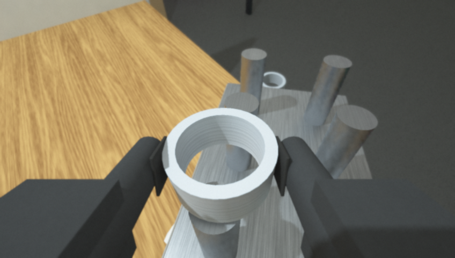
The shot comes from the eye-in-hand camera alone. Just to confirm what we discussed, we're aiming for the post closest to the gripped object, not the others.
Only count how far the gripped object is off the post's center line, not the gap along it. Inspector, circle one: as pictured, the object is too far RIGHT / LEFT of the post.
Right
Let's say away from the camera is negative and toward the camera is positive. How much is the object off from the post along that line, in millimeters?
-13.5 mm
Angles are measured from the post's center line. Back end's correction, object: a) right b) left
a
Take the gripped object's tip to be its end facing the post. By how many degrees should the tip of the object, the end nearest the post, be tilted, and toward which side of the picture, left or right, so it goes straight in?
2° to the left
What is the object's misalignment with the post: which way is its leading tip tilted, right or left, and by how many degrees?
Right, 2 degrees
